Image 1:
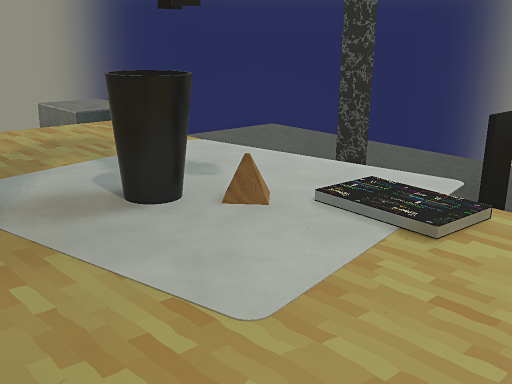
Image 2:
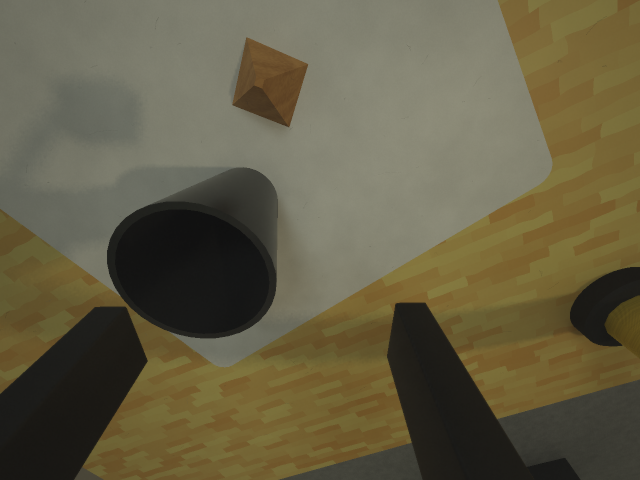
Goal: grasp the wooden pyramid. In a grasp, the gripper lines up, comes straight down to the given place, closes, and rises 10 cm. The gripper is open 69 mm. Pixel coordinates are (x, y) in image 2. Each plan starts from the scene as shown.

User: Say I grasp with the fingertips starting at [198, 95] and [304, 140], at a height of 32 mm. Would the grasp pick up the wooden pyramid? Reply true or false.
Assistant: false

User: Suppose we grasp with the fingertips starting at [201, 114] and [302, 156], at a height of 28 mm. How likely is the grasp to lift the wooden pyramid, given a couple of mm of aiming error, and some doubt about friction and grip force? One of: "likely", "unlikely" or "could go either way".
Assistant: unlikely

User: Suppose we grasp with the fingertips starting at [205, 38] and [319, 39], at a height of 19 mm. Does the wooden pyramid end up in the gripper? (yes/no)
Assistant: no
